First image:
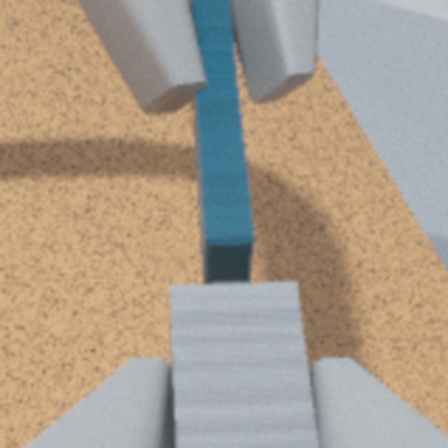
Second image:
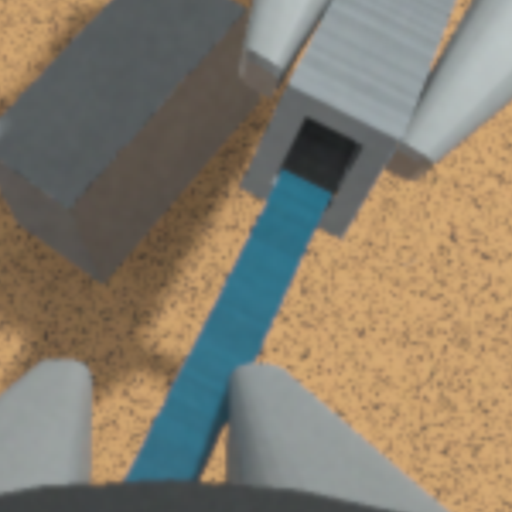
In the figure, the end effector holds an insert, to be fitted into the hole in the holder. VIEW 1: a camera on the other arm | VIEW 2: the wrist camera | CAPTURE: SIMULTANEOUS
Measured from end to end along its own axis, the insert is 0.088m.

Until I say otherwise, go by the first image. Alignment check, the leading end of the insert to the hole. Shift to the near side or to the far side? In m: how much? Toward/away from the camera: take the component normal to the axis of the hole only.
0.0006 m to the far side
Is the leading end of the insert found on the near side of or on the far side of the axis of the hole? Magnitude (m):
0.0006 m to the near side
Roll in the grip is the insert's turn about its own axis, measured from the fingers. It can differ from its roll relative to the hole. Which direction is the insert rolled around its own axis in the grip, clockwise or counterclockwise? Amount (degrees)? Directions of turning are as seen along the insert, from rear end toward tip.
15° clockwise
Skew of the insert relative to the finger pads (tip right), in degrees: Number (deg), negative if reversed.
-22
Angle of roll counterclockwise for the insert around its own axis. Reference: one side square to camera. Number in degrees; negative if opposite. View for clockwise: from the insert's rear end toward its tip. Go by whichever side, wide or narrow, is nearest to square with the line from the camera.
5
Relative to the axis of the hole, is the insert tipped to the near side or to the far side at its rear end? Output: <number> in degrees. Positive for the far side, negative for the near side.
0
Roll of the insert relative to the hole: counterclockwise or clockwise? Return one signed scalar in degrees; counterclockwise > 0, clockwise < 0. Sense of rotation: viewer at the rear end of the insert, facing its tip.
0
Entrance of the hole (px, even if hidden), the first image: (229, 329)
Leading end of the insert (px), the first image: (228, 269)
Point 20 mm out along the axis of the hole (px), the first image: (221, 224)
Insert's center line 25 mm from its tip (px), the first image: (218, 150)
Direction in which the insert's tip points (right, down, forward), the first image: [0.07, 0.72, -0.69]
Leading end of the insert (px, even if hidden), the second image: (291, 209)
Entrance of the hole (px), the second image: (316, 165)
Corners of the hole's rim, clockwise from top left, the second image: (305, 115), (364, 145), (326, 212), (271, 184)
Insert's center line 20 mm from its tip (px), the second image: (241, 313)
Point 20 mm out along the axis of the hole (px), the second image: (271, 261)
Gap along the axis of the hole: 0.0105 m
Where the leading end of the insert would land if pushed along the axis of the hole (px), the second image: (314, 160)
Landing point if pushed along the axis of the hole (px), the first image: (233, 327)
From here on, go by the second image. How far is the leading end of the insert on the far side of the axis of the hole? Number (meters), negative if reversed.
-0.0006
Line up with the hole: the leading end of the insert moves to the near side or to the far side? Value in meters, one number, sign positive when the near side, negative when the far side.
-0.0006
